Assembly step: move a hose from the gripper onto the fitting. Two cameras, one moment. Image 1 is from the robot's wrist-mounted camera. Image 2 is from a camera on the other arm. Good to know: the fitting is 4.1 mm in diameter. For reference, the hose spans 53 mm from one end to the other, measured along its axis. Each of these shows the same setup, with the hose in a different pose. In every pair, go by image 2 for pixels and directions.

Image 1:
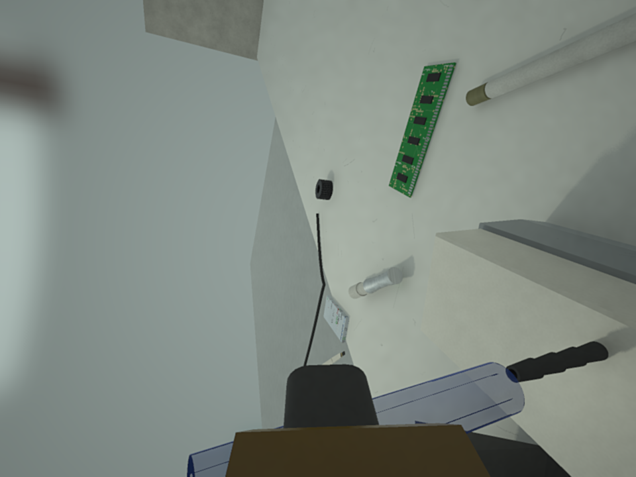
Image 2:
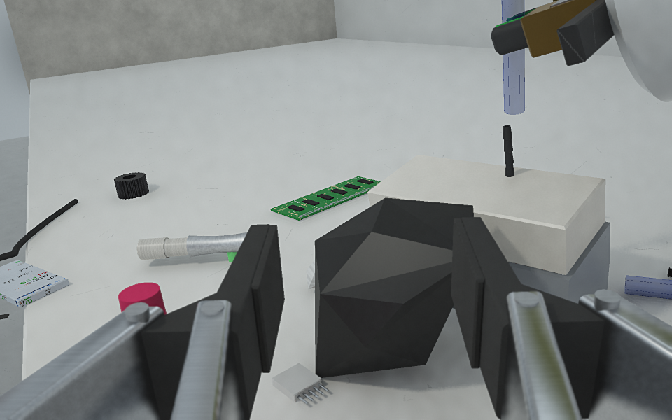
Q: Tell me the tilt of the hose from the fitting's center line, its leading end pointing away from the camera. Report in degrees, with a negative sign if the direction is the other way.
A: +1
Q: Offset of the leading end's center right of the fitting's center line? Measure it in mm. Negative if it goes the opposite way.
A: +4
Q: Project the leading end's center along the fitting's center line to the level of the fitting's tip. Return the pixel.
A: (515, 125)
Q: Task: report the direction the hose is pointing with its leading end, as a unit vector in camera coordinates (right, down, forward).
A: [0.16, 0.86, 0.48]

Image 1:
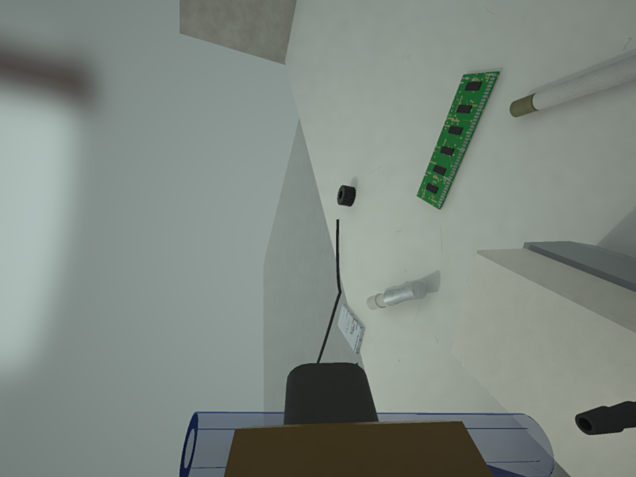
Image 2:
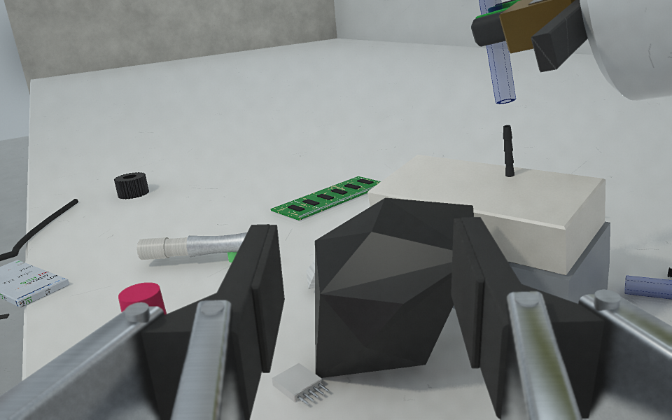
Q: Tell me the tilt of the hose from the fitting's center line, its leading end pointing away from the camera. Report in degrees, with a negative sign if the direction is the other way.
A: -7
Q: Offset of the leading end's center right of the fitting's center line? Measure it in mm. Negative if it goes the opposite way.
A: 0
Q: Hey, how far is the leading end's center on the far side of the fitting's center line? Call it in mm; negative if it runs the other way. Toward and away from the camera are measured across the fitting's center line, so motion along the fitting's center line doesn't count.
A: -1
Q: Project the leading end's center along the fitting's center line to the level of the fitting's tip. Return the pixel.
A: (507, 127)
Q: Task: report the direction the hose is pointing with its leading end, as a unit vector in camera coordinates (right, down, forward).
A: [0.25, 0.91, 0.33]

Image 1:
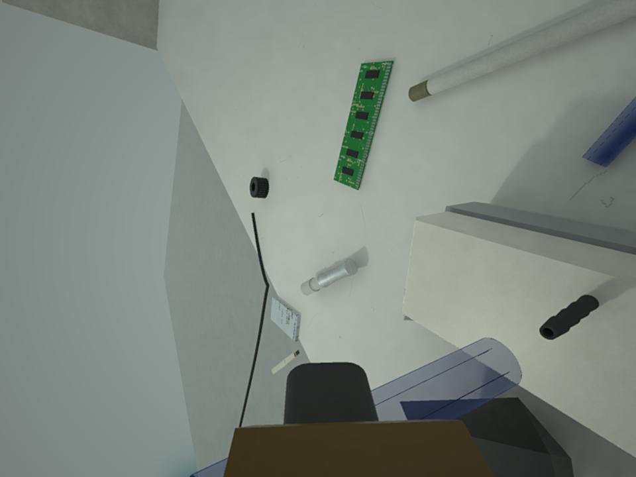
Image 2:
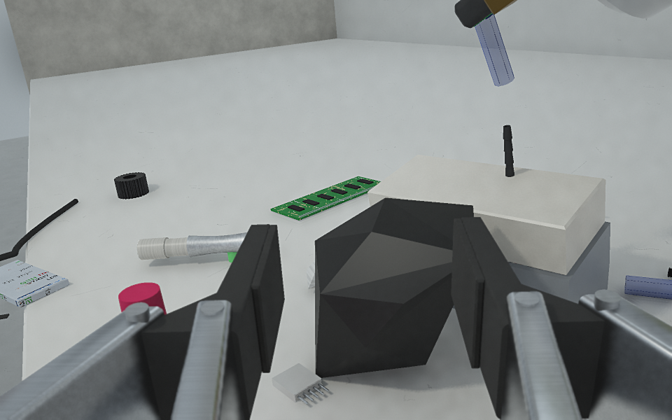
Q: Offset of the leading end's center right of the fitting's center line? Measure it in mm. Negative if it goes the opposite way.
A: 0
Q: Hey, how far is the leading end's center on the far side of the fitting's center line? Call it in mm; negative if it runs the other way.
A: +1
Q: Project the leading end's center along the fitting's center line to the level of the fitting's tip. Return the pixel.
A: (507, 125)
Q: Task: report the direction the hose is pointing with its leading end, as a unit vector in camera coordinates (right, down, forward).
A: [0.42, 0.81, 0.42]
